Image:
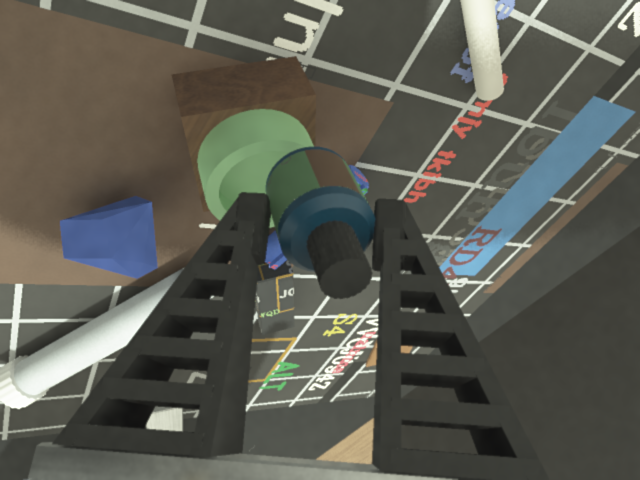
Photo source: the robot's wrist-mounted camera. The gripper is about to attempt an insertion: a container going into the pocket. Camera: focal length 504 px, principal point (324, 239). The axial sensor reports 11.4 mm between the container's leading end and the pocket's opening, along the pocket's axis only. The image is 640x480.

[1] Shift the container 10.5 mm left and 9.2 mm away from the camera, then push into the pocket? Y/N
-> No. Tilt the container's tail end 12° away from the camera, pivoting on its leading end. Then make that move, and guide it straight in.
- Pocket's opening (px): (266, 188)
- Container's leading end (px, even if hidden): (307, 181)
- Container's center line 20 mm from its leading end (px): (326, 230)
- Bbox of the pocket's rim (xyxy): [218, 151, 311, 221]
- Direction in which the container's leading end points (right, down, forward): [-0.24, -0.62, 0.75]
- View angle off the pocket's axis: 46°
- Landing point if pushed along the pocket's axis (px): (294, 151)
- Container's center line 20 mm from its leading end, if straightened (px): (332, 242)
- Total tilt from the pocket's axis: 12°
